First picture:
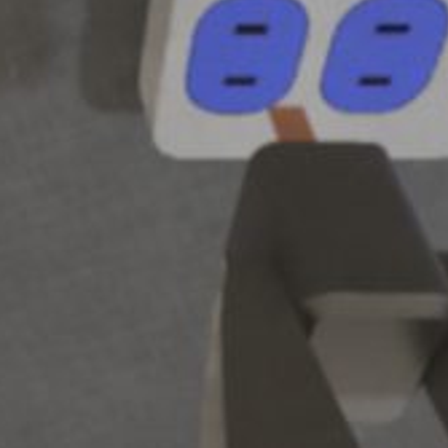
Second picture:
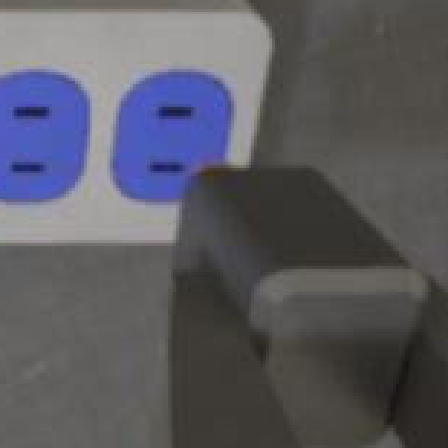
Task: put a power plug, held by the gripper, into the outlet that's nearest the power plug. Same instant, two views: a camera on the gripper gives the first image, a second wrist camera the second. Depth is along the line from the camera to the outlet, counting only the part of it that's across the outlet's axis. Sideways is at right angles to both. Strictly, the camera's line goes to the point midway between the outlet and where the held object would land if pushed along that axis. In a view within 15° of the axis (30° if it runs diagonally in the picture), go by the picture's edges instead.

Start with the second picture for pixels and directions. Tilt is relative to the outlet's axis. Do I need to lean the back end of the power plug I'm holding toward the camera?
No.
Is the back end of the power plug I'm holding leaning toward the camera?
Yes.
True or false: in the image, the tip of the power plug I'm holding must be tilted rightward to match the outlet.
True
